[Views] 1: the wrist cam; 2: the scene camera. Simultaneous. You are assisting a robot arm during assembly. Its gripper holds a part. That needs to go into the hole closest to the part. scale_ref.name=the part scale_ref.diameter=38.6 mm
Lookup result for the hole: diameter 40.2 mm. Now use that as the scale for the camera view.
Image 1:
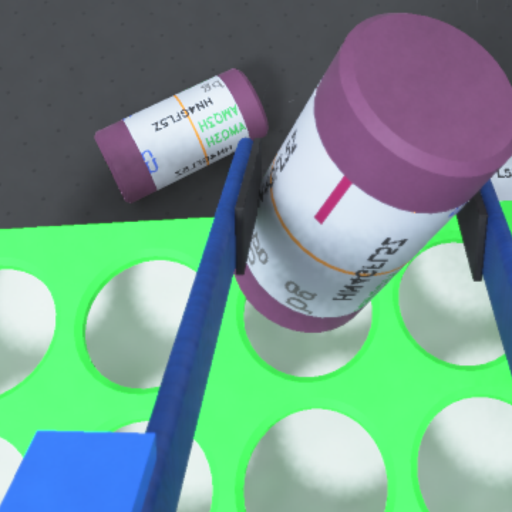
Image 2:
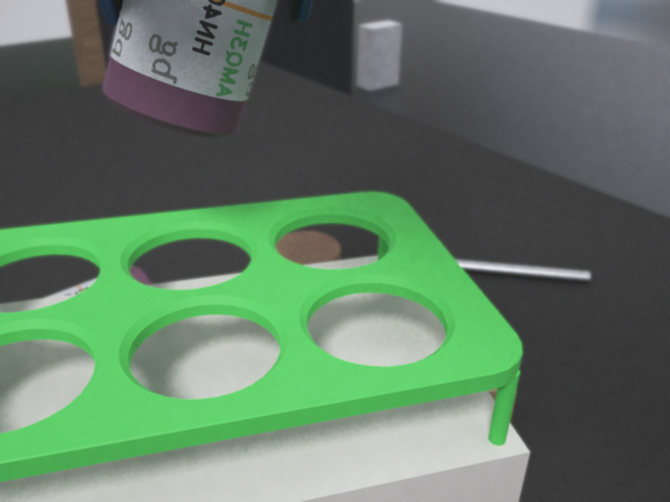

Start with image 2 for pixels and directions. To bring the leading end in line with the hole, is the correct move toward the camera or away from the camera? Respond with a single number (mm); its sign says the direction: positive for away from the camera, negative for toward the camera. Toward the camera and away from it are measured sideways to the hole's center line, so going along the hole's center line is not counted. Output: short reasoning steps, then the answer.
Image 2: leading end at (170, 115), hole at (190, 252)
Image 1: leading end at (300, 261), hole at (308, 307)
Let g be the gap along the axis, d the offset away from image 2's camera, and s the offset to the right in image 2
s ≈ -1.2 mm
In image 2 it looks 39.8 mm out along the axis: 0.87 g + 0.5 d = 39.8
In image 1 it looks 11.3 mm out along the axis: 0.3 g + 0.95 d - 0.02 s = 11.3
Solving: g = 47.6 mm, d = -3.1 mm
So: 3.1

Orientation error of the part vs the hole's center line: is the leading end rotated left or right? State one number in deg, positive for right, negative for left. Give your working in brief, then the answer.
Leading end at (170, 115)
30 mm back along its center line: (198, 10)
If it were straight, that would be at (157, 5)
The difference has a component of 40.5 px right
At about 3.8 px/mm, that's 40.5 / 3.8 = 10.7 mm
Its top leans asin(10.7 / 30) = 21° that way, so its leading end points left
So: -21

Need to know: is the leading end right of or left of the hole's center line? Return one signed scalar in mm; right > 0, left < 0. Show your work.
Leading end at (170, 115), hole at (190, 252)
Gap along the axis ≈ 47.6 mm
Pushed straight in, it lands at (186, 257)
Its miss has a component of 3.9 px left
Scale that way ≈ 3.14 px/mm
Offset = 3.9 / 3.14 = 1.2 mm
So: -1.2

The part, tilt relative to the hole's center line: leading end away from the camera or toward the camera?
Toward
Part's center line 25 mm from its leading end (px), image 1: (336, 215)
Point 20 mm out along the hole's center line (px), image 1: (307, 285)
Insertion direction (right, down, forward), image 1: [-0.03, 0.56, 0.83]
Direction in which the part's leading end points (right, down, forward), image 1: [-0.38, 0.61, 0.70]
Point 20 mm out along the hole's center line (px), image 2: (184, 197)
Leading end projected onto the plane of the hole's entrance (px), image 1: (304, 317)
